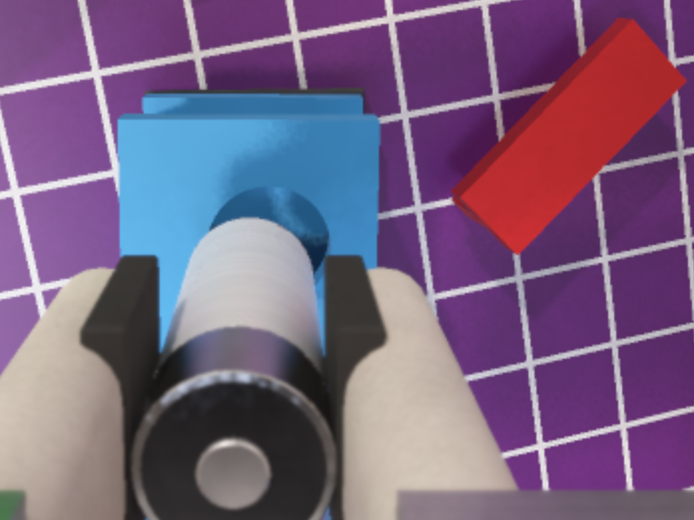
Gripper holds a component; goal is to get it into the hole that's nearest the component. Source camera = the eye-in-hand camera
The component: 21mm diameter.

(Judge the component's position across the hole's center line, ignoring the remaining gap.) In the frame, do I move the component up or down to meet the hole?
up
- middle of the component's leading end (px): (250, 278)
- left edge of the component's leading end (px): (187, 278)
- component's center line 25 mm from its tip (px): (245, 327)
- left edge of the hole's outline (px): (206, 247)
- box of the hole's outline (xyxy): [207, 186, 330, 306]
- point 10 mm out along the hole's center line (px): (268, 261)
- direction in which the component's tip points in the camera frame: [0.00, -0.18, 0.98]

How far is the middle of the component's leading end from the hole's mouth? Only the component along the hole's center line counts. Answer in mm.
Can't tell exactly from nearly end-on: about 9 to 28 mm. A look from the side would settle it.
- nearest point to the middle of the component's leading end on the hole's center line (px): (268, 268)
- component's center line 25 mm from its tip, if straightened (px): (245, 327)
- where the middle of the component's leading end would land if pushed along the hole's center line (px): (251, 256)
